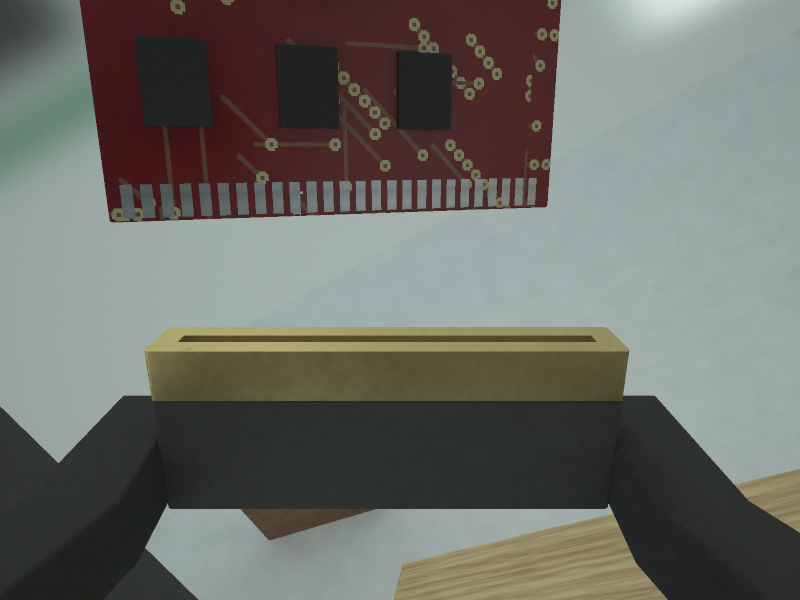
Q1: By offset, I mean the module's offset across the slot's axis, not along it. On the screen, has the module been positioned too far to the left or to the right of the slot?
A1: It has been positioned too far to the left.
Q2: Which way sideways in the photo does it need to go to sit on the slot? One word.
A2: right
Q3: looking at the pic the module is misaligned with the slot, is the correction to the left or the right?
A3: to the right
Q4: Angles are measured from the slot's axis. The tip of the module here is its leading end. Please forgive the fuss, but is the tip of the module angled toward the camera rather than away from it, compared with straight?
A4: Yes
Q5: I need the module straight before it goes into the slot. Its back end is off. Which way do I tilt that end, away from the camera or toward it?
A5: Toward the camera.
